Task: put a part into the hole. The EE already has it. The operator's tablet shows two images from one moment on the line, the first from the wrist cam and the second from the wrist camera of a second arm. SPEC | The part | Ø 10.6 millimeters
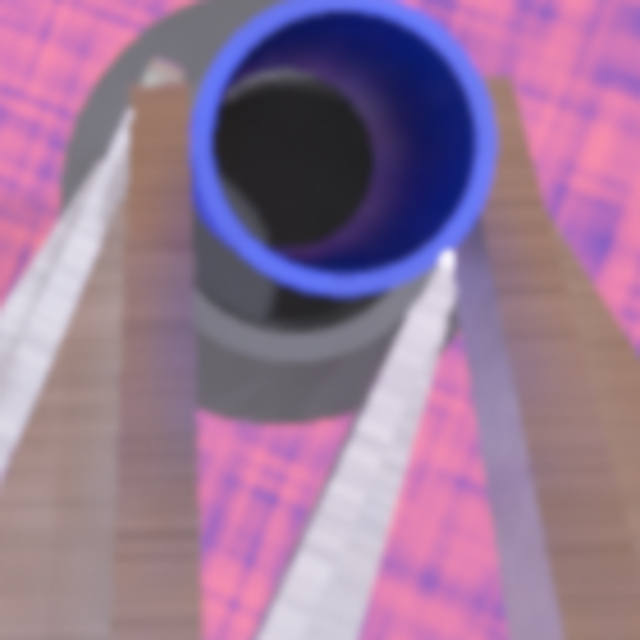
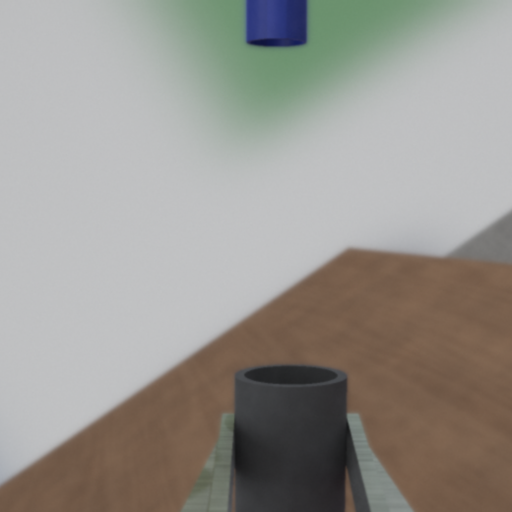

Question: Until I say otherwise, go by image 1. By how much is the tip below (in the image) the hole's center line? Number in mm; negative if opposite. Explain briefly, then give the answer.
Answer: Tip at (285, 160), hole at (294, 204)
Gap along the axis ≈ 58.1 mm
Pushed straight in, it lands at (264, 168)
Its miss has a component of 35.9 px toward the top of the picture
Scale that way ≈ 15.24 px/mm
Offset = 35.9 / 15.24 = 2.4 mm
Answer: -2.4

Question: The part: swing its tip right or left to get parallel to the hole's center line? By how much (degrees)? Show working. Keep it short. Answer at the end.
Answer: Tip at (285, 160)
50 mm back along its center line: (318, 150)
If it were straight, that would be at (314, 149)
The difference has a component of 4.4 px right
At about 24.45 px/mm, that's 4.4 / 24.45 = 0.2 mm
Its tail end leans asin(0.2 / 50) = 0° that way
Answer: 0°
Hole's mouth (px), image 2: (290, 374)
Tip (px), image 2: (276, 42)
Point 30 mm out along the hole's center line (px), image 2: (291, 208)
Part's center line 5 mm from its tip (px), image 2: (276, 12)
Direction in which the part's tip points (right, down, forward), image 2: [0.00, 0.98, 0.18]
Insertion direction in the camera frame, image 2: [0.00, 0.98, 0.18]
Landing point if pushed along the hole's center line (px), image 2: (275, 373)
